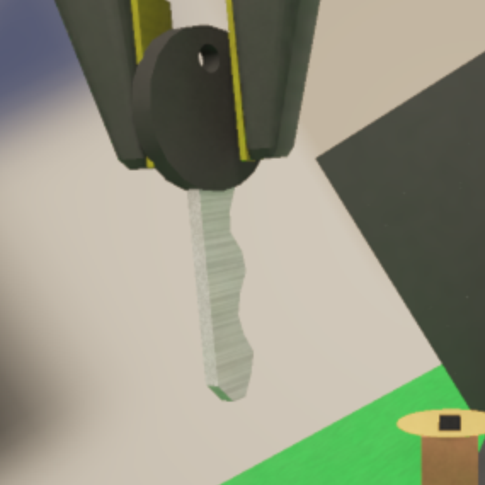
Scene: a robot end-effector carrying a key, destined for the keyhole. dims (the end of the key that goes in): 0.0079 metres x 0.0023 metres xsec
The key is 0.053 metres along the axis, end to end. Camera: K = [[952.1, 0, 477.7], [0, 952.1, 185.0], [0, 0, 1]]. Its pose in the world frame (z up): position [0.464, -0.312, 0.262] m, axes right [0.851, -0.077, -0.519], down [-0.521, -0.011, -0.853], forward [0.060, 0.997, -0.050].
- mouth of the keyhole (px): (449, 422)
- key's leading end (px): (233, 398)
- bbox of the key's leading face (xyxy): [221, 396, 245, 401]
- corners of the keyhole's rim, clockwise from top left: (438, 414), (460, 414), (461, 431), (438, 431)
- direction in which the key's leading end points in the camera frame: [0.08, 1.00, 0.05]
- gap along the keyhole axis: 0.8 mm
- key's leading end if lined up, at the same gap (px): (449, 416)
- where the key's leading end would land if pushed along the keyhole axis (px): (233, 404)
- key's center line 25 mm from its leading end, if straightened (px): (233, 224)
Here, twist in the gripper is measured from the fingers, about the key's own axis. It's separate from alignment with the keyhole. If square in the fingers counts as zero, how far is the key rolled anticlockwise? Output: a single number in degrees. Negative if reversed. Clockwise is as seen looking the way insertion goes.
-29
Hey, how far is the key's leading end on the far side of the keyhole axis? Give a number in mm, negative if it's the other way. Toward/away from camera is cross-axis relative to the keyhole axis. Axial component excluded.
14.5
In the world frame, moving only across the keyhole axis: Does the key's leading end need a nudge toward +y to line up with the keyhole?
no
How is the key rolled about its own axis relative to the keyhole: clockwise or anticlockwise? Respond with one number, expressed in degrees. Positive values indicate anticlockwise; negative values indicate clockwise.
-29
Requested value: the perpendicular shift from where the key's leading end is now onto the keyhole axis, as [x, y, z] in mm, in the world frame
[25.9, -12.4, -15.8]
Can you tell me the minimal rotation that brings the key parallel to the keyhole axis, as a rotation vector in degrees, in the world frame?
[-1, 5, 1]
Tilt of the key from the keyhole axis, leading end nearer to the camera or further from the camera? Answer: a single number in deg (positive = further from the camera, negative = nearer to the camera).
1
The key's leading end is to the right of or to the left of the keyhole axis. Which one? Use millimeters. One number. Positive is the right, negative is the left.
-29.4
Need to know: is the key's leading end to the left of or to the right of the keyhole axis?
left
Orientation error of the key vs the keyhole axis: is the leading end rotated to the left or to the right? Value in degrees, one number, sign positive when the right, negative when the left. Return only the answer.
5
